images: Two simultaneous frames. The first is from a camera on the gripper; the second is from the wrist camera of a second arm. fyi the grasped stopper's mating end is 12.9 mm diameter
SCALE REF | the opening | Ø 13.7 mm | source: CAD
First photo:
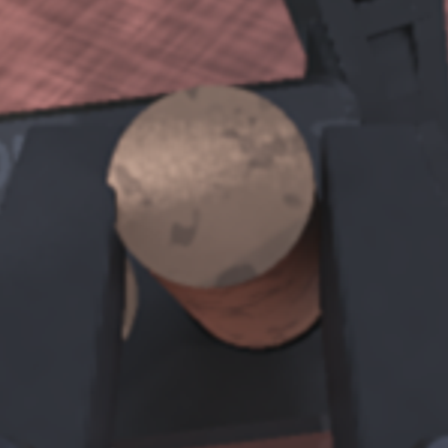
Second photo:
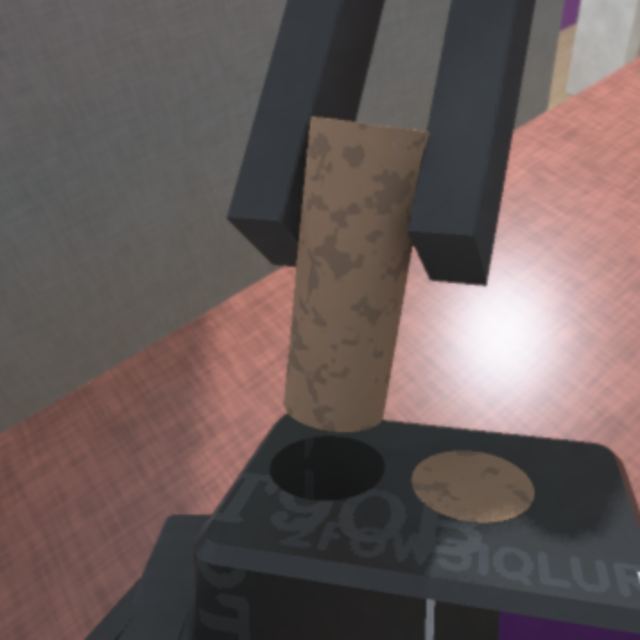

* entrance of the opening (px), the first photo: [258, 271]
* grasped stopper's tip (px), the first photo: [257, 271]
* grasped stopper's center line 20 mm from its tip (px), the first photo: [231, 224]
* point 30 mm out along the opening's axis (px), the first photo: [264, 170]
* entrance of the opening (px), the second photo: [327, 465]
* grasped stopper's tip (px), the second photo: [334, 407]
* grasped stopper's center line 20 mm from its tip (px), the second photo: [355, 243]
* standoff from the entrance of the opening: 7 mm
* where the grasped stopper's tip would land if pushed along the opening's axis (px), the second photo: [333, 458]
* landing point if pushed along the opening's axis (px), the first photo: [256, 291]
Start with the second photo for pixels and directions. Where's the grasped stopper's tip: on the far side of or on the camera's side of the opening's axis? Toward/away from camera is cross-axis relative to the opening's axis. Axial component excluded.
far side
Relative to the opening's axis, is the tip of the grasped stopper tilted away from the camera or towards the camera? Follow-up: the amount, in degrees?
2° towards
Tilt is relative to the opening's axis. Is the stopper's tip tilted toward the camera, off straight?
Yes.
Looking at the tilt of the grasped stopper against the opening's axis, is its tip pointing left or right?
left
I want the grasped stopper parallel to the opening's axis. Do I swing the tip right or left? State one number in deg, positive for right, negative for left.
7
